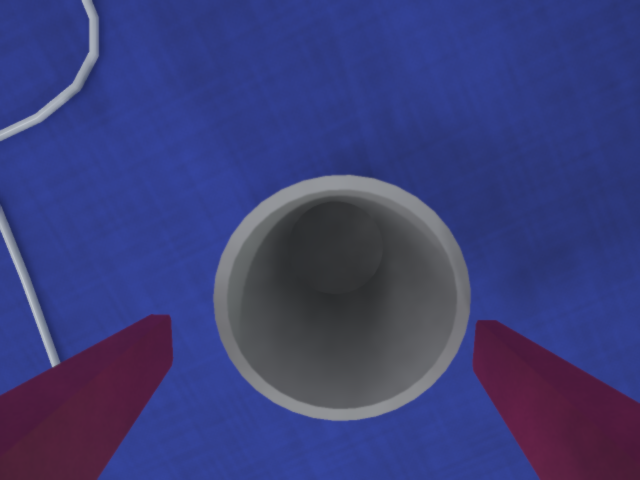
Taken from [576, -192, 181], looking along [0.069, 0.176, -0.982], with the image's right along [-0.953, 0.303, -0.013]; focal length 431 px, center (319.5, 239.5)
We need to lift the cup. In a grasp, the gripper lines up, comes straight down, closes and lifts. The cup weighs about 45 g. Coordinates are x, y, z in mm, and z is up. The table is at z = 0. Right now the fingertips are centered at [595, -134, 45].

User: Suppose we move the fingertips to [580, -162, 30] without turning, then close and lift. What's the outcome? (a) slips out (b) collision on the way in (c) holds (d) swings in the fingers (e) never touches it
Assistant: c

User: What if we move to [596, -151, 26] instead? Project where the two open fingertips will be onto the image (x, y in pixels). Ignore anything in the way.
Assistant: [172, 276] and [445, 281]

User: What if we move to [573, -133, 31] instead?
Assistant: [243, 308] and [523, 313]

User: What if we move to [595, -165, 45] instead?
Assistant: [138, 254] and [451, 259]

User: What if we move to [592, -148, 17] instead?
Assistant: [190, 275] and [449, 279]

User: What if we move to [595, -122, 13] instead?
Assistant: [209, 332] and [454, 337]
